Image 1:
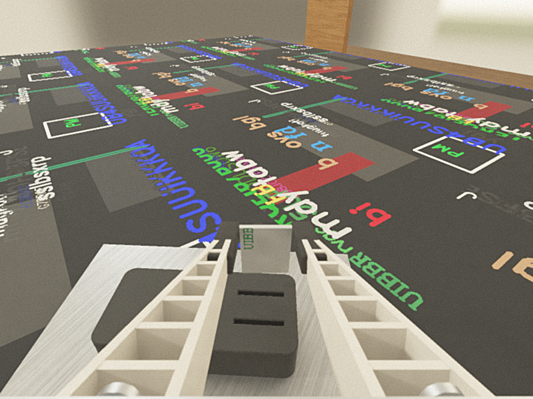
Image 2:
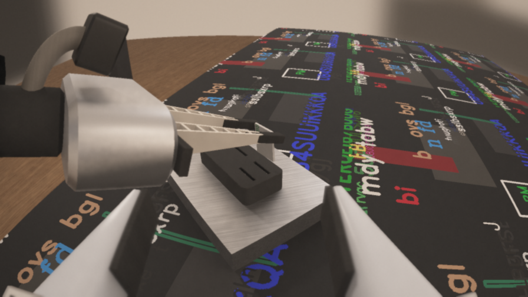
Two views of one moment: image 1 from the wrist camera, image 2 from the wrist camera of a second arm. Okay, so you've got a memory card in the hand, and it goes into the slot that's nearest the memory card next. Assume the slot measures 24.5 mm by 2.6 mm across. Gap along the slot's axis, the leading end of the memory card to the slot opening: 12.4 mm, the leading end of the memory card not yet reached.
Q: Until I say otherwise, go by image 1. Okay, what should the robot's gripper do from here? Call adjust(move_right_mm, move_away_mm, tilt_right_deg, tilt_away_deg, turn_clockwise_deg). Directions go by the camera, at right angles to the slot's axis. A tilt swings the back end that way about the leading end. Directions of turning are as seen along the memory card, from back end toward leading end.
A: adjust(-2.1, -3.8, 0, 4, 3)
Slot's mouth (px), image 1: (260, 293)
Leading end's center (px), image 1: (265, 271)
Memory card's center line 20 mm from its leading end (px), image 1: (265, 244)
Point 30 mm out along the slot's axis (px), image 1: (261, 252)
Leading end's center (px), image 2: (265, 156)
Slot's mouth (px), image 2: (261, 167)
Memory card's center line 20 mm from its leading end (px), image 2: (264, 138)
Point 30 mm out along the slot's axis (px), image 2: (261, 140)
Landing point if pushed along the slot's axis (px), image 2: (265, 166)
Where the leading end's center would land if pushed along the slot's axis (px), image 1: (265, 287)

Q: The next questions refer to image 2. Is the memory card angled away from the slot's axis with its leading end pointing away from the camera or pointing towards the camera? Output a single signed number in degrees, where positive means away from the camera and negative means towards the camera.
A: 2.1

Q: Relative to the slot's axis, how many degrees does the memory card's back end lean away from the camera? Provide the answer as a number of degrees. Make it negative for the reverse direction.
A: -2.1
